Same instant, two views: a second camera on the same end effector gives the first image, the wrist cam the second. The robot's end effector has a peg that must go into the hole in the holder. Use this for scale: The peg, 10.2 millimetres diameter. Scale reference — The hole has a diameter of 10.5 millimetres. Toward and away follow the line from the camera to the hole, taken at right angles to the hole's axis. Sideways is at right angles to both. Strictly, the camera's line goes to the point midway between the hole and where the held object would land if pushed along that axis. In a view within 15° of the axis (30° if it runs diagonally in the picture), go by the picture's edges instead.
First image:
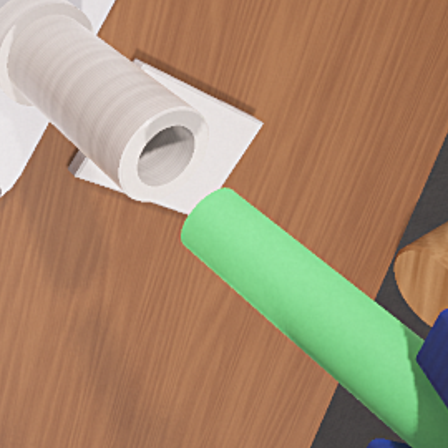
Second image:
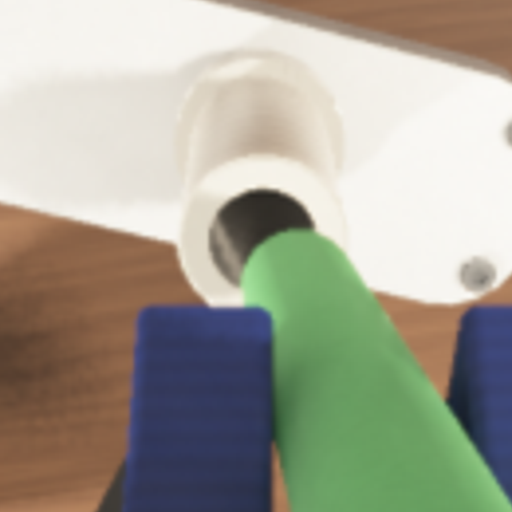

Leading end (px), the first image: (208, 218)
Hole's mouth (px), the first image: (166, 156)
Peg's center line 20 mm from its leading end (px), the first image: (320, 311)
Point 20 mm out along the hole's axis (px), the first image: (255, 231)
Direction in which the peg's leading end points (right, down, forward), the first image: [-0.56, -0.52, 0.65]
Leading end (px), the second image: (299, 288)
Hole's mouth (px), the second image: (263, 242)
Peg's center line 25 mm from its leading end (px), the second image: (330, 362)
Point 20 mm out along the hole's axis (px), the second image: (266, 316)
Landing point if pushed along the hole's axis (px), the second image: (294, 245)
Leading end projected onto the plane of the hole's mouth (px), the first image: (158, 173)
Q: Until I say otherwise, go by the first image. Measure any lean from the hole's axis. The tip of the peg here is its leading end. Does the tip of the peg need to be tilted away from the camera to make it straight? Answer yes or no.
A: yes
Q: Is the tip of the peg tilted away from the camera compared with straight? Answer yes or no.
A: no
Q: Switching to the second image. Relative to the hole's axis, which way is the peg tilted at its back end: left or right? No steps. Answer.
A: Right
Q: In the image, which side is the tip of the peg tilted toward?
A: Left
